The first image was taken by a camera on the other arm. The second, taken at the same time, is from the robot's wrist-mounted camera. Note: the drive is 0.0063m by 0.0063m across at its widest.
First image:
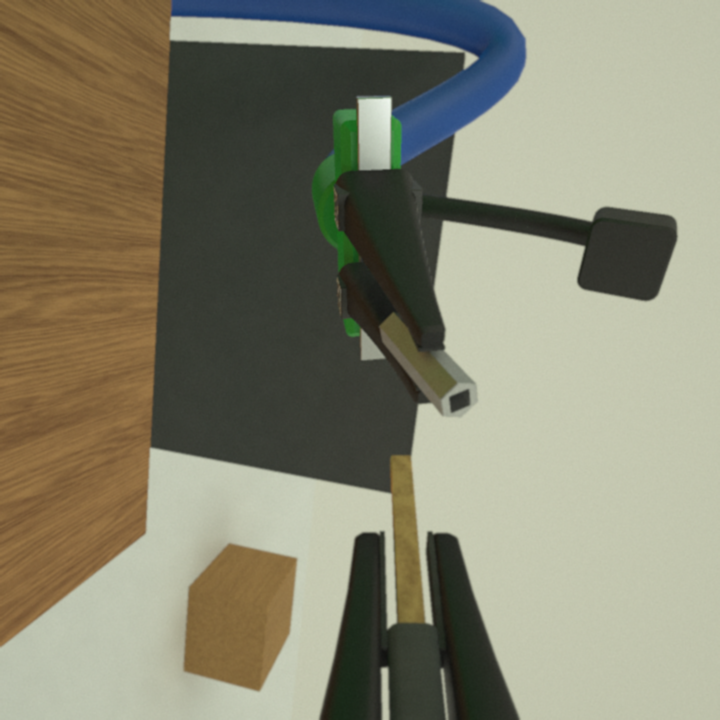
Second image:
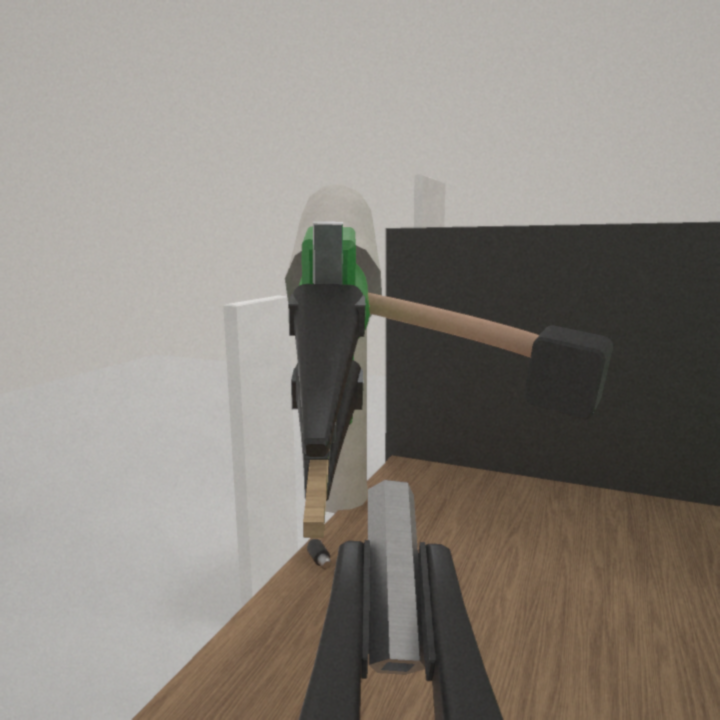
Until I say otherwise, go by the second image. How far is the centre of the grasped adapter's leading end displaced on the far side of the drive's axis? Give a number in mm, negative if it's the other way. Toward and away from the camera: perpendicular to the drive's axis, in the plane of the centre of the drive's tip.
-16
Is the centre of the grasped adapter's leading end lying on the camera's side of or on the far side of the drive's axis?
Camera's side
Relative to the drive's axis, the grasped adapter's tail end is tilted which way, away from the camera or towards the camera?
Away
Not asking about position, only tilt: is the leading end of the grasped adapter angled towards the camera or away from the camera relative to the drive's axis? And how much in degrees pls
Towards, 22°
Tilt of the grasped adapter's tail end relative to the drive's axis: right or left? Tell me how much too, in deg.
Left, 1°
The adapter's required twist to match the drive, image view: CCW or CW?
CCW
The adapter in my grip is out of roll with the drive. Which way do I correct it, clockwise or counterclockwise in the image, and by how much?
Counterclockwise, by 11°.
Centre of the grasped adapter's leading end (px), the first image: (459, 401)
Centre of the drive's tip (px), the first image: (400, 463)
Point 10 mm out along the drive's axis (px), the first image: (399, 441)
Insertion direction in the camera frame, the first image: [-0.02, 0.56, -0.83]
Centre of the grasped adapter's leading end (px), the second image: (390, 491)
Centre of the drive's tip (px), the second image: (313, 530)
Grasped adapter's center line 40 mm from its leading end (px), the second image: (396, 640)
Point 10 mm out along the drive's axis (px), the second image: (311, 554)
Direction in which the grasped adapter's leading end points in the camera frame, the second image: [0.00, -0.72, 0.69]
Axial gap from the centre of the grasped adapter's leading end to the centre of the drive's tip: 2 mm
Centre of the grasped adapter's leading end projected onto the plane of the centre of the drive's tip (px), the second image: (390, 486)
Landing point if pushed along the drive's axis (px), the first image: (461, 406)
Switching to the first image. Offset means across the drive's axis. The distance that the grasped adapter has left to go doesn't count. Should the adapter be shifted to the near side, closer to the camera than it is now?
No
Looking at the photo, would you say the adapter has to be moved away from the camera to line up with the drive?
Yes
